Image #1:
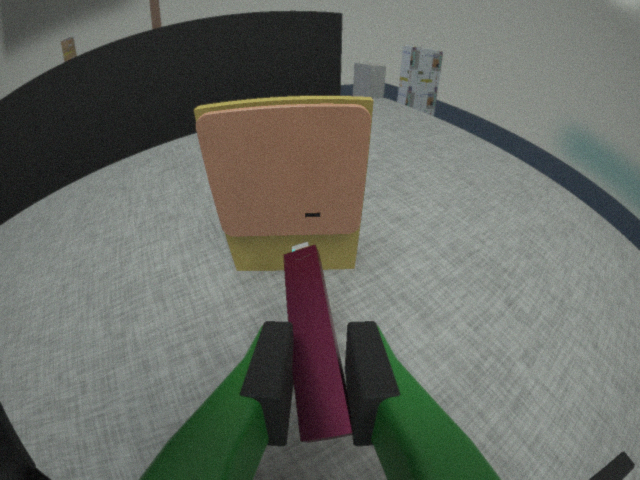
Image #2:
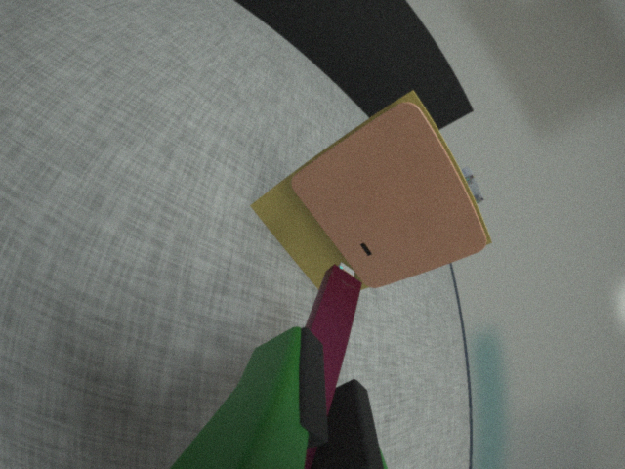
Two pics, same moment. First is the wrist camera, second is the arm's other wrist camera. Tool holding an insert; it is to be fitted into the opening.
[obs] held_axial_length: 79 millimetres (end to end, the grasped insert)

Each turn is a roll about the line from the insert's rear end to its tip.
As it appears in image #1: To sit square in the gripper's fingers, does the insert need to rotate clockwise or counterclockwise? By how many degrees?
clockwise, 17°

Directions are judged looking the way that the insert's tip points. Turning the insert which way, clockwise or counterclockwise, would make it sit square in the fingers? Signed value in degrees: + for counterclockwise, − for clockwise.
-17
